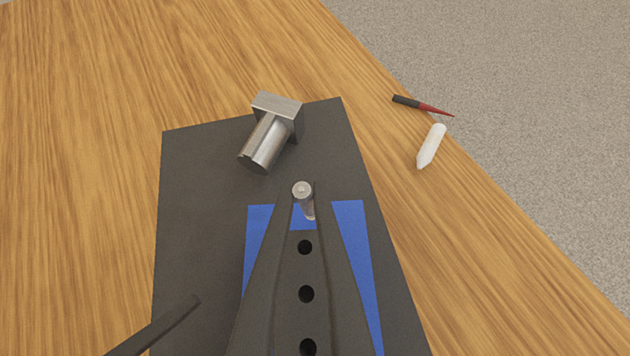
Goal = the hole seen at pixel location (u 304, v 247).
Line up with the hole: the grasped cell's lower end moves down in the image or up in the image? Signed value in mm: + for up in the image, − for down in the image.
-22.6
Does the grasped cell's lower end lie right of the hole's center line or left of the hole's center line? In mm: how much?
5.4 mm right
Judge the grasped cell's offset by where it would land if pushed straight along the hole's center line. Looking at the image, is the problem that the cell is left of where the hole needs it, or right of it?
It's right of it.
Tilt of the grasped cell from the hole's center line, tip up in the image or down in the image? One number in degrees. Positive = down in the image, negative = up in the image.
+2
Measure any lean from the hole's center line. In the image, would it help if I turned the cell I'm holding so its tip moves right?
No
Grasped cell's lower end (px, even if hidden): (311, 213)
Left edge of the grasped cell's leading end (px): (305, 213)
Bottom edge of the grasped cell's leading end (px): (311, 220)
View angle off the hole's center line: 8°
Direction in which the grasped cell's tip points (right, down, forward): [0.15, 0.43, 0.89]
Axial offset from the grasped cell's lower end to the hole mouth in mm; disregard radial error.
Can't tell exactly from nearly end-on: probably 0 to 16 mm. A side view would help.
